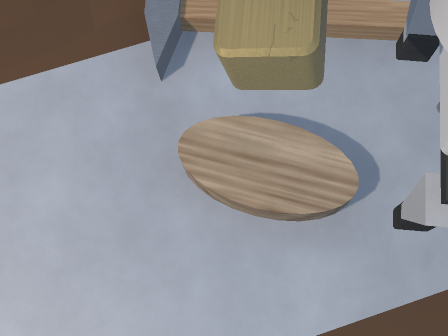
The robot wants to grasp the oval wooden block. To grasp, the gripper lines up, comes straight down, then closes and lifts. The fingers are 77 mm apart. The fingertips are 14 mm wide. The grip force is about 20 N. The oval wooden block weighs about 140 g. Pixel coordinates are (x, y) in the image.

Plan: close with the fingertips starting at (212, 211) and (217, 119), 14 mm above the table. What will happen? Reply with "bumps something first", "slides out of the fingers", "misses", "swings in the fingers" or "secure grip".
secure grip
